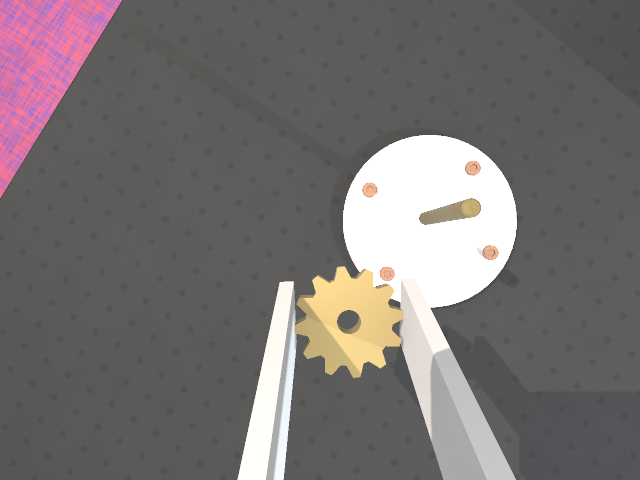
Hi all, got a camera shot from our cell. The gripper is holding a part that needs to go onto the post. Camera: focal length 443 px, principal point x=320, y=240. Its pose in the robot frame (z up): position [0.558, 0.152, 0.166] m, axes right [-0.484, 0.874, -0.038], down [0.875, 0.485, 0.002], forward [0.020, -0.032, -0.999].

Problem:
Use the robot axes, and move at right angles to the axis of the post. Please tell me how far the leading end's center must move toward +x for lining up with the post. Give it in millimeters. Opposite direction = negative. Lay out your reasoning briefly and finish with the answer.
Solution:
Move to the right ≈ 33.3 mm, along [-0.48, 0.87, 0.00]
Move toward the bottom of the picture ≈ -29.0 mm, along [0.87, 0.48, 0.00]
x: 33.3 × -0.48 + -29.0 × 0.87 = -41.2 mm
=> -41.2
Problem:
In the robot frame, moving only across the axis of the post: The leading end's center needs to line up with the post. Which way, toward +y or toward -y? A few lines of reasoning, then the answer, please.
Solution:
Move to the right ≈ 33.3 mm, along [-0.48, 0.87, 0.00]
Move toward the bottom of the picture ≈ -29.0 mm, along [0.87, 0.48, 0.00]
y: 33.3 × 0.87 + -29.0 × 0.48 = 15.1 mm
=> +y
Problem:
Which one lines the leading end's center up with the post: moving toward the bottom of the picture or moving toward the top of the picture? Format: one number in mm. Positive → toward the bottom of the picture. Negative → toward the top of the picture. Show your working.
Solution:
Leading end at x=347, y=317, post at x=471, y=207
Gap along the axis ≈ 3.7 mm
Pushed straight on, it lands at x=347, y=315
Its miss has a component of 107.8 px toward the bottom of the picture
Scale that way ≈ 3.72 px/mm
Offset = 107.8 / 3.72 = 29.0 mm
=> -29.0
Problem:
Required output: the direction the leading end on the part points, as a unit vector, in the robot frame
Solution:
[0.05, 0.00, -1.00]
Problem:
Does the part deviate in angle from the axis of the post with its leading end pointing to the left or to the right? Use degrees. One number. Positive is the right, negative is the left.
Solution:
-2
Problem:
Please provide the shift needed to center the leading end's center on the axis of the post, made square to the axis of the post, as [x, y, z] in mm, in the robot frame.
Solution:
[-41.5, 15.1, 0.0]
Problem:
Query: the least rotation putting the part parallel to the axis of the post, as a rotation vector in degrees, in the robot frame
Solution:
[0, 3, 0]
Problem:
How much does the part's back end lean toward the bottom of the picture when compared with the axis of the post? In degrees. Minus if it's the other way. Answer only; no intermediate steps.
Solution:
-2
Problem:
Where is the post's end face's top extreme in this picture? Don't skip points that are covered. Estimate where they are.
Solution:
x=472, y=199
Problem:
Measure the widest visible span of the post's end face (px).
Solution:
16 px
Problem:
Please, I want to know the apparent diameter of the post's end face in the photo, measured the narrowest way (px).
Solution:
16 px
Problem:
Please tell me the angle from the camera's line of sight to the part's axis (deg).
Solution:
8 deg
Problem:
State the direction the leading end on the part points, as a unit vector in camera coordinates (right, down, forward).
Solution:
[0.01, 0.04, 1.00]
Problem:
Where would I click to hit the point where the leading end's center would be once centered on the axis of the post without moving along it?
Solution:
x=476, y=206
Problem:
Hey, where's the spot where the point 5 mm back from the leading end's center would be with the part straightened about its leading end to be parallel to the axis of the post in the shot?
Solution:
x=347, y=321
